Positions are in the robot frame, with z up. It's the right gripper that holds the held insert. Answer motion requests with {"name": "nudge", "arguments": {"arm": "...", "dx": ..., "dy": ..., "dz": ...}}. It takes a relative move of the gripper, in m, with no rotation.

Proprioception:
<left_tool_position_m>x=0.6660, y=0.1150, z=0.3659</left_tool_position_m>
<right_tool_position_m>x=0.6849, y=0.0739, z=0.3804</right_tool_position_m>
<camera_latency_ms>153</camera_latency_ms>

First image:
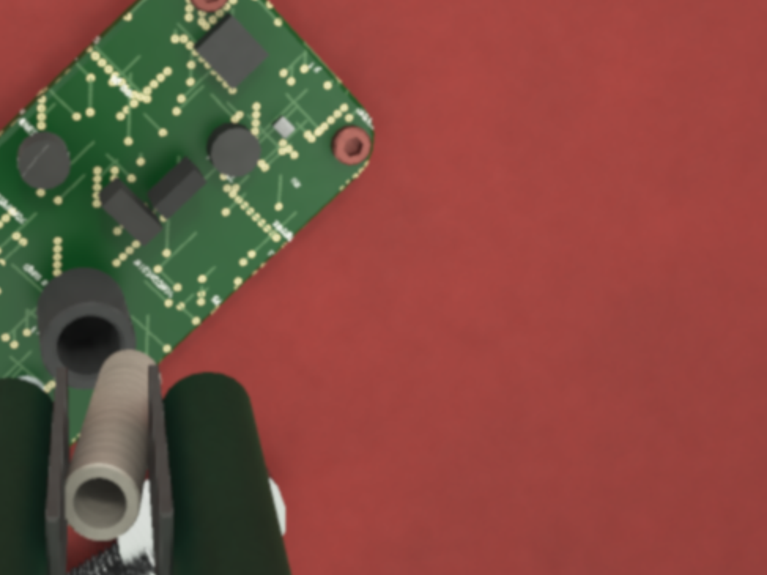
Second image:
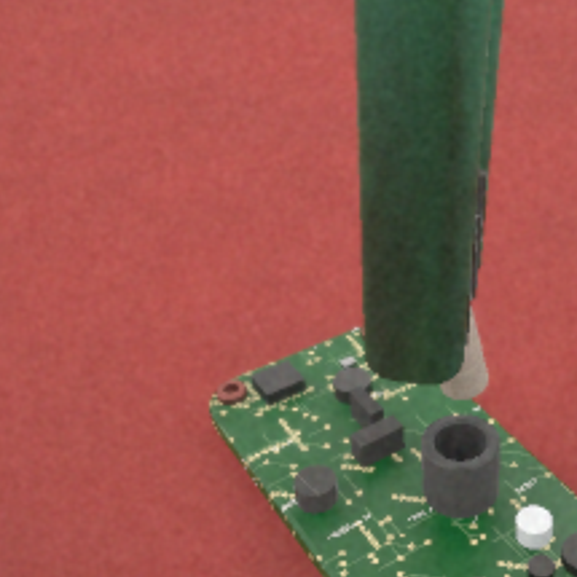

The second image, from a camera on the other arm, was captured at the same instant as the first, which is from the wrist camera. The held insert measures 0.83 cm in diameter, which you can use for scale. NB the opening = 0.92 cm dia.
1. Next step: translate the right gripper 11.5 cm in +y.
{"name": "nudge", "arguments": {"arm": "right", "dx": 0.0000, "dy": 0.1150, "dz": 0.0000}}
